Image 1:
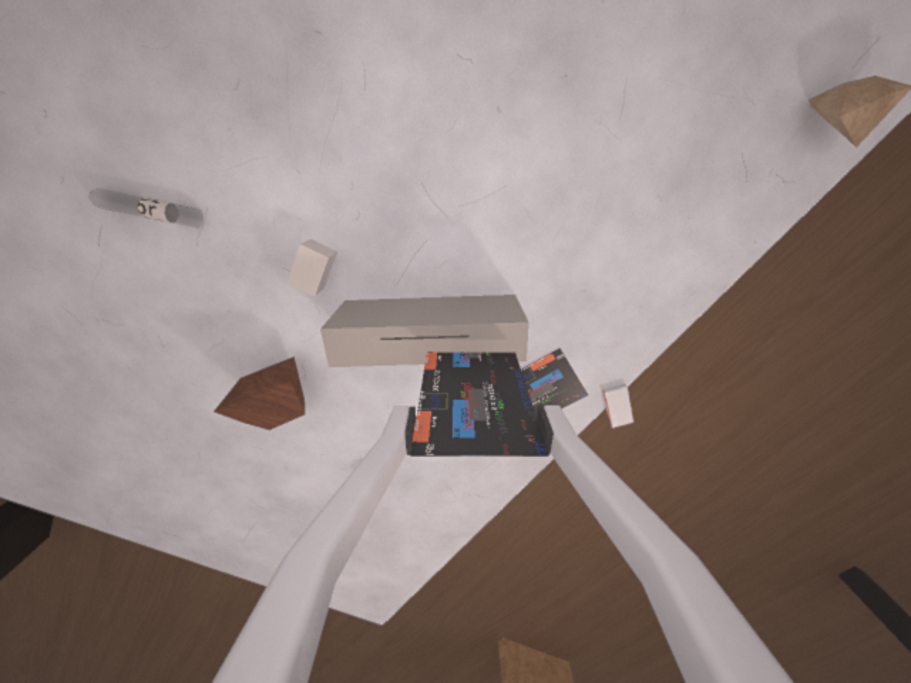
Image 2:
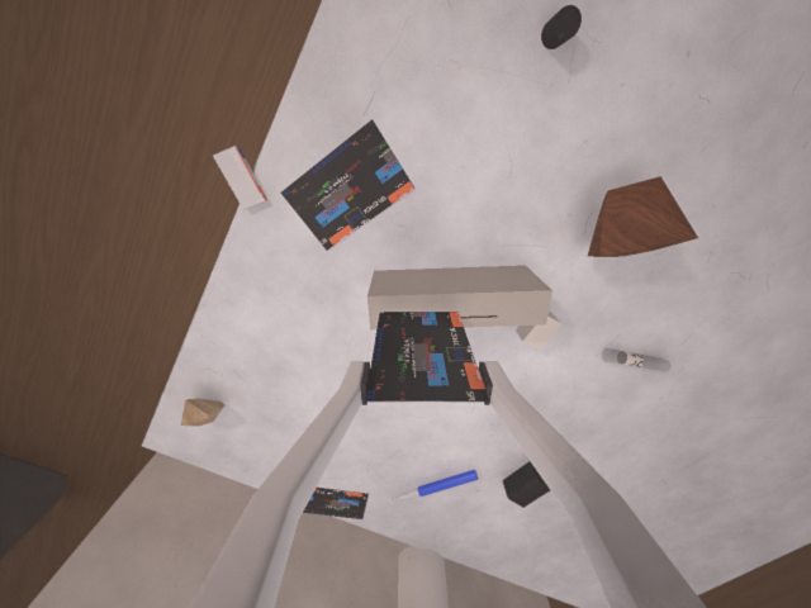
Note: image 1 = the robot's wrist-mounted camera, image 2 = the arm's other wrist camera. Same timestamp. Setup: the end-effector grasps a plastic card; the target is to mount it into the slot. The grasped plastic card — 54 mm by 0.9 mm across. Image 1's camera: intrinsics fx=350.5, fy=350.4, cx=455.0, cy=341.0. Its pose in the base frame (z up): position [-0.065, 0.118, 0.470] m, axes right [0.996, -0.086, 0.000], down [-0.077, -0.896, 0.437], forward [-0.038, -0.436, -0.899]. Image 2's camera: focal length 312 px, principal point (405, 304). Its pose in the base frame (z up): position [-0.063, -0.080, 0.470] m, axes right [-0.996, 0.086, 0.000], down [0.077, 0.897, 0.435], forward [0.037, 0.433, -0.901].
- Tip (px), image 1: (471, 352)
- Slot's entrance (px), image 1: (424, 337)
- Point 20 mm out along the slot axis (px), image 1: (421, 352)
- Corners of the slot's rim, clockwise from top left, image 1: (381, 338), (467, 335), (467, 337), (381, 340)
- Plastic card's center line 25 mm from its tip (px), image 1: (472, 373)
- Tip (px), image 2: (419, 312)
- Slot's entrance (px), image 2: (458, 317)
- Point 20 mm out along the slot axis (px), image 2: (463, 332)
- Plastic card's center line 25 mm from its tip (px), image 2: (420, 330)
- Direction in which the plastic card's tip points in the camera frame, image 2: [0.00, -0.43, 0.90]
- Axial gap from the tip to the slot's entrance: 6 mm
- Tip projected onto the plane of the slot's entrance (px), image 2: (418, 308)
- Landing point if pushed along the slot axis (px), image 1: (470, 348)
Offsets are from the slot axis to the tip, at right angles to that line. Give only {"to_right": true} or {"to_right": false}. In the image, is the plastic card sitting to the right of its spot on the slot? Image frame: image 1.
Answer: {"to_right": true}
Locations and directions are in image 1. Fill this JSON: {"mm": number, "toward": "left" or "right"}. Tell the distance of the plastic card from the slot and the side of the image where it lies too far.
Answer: {"mm": 29, "toward": "right"}
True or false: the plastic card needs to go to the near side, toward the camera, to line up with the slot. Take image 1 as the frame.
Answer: True
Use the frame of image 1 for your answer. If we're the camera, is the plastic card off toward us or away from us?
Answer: away from us
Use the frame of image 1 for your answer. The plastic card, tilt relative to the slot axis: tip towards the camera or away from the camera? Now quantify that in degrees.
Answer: 0.4° towards
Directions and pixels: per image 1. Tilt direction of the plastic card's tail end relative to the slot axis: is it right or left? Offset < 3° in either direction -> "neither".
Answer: neither
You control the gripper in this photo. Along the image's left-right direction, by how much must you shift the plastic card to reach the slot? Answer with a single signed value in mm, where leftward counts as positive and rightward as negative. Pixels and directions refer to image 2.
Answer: -26 mm
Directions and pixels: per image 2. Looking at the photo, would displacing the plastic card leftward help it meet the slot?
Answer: No
